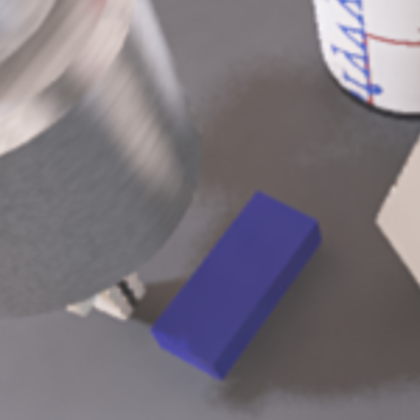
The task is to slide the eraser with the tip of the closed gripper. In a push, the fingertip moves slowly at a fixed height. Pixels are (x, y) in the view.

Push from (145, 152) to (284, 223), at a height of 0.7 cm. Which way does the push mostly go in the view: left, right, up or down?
right

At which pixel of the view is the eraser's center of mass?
(239, 283)

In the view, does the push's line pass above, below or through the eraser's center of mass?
Above it

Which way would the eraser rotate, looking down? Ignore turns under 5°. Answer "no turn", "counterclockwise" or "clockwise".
clockwise
